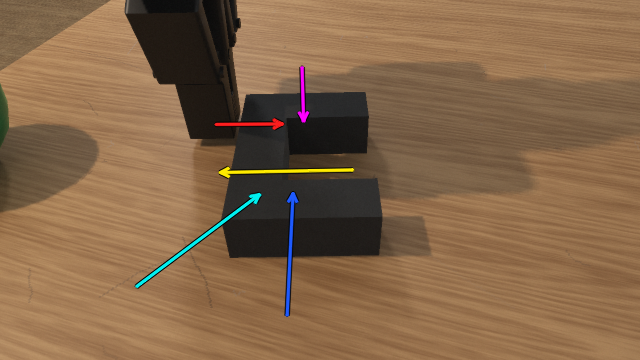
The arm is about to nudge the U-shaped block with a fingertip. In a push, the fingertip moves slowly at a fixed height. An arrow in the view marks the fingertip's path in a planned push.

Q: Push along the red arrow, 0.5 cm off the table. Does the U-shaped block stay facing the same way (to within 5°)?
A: No
